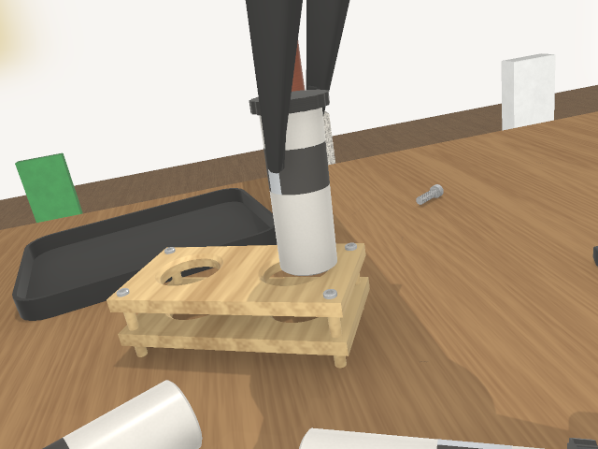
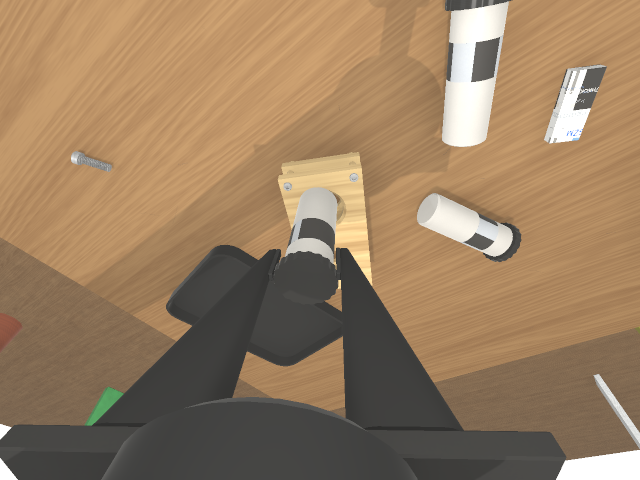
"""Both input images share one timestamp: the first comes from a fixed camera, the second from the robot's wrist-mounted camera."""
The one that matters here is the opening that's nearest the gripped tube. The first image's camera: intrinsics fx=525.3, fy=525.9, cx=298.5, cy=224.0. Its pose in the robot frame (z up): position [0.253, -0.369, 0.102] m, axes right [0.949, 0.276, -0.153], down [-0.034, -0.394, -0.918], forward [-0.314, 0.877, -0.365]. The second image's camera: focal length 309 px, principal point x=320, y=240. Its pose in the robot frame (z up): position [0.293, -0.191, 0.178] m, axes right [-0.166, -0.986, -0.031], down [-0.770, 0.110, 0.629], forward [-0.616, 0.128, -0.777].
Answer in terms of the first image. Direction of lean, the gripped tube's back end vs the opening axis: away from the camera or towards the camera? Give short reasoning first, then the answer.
Tip at x=309, y=264
50 mm back along its center line: x=296, y=156
If it were straight, that would be at x=291, y=158
The difference has a component of 1.0 px away from the camera
At about 0.59 px/mm, that's 1.0 / 0.59 = 1.7 mm
Its back end leans asin(1.7 / 50) = 2° that way, so its tip points towards the camera
Answer: away
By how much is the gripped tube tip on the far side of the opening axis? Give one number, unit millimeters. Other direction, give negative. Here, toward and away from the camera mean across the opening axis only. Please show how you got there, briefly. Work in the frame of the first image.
The first image: tip at x=309, y=264, opening at x=294, y=267
The second image: tip at x=318, y=203, opening at x=322, y=210
Let g be the gap along the axis, d the offset away from the first image's camera, and s the offset to the right in the first image
s ≈ 6.8 mm
In the first image it looks 0.3 mm out along the axis: 0.9 g + 0.44 d - 0.01 s = 0.3
In the second image it looks -2.9 mm across the axis (right is positive): -0.85 d - 0.53 s = -2.9
Solving: g = 0.8 mm, d = -0.8 mm
Answer: -0.8
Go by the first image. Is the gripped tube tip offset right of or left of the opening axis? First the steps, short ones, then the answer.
Tip at x=309, y=264, opening at x=294, y=267
Gap along the axis ≈ 0.7 mm
Pushed straight in, it lands at x=309, y=266
Its miss has a component of 14.9 px right
Scale that way ≈ 2.2 px/mm
Offset = 14.9 / 2.2 = 6.8 mm
Answer: right
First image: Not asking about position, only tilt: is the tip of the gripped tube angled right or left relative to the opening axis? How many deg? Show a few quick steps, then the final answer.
Tip at x=309, y=264
50 mm back along its center line: x=296, y=156
If it were straight, that would be at x=291, y=158
The difference has a component of 4.8 px right
At about 2.37 px/mm, that's 4.8 / 2.37 = 2.0 mm
Its back end leans asin(2.0 / 50) = 2° that way, so its tip points left
Answer: 2° left
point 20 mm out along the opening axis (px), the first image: x=287, y=227
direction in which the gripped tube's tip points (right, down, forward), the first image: [0.12, 0.94, 0.33]
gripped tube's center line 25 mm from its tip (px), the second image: x=314, y=224
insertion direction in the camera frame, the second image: [0.03, -0.63, 0.78]
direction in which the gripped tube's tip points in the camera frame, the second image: [0.08, -0.61, 0.79]
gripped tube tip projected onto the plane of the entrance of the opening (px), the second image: x=318, y=202
